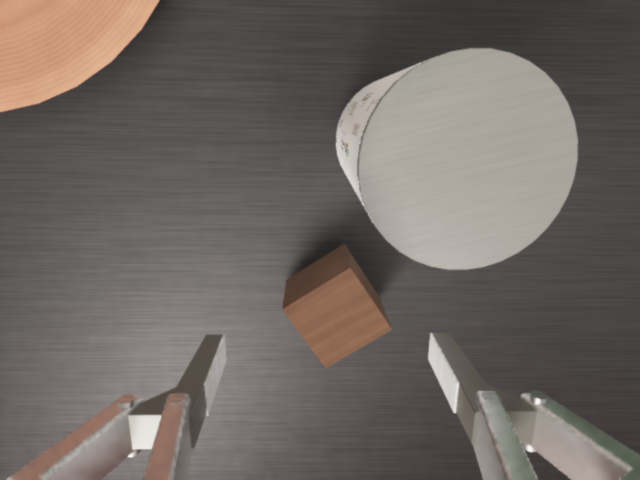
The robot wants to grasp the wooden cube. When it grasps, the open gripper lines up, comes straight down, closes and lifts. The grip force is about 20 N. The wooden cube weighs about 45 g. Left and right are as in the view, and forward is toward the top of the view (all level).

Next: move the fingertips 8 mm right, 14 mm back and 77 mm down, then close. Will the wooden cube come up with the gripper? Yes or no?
Yes

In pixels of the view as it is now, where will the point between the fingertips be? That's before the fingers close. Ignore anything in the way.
(336, 300)
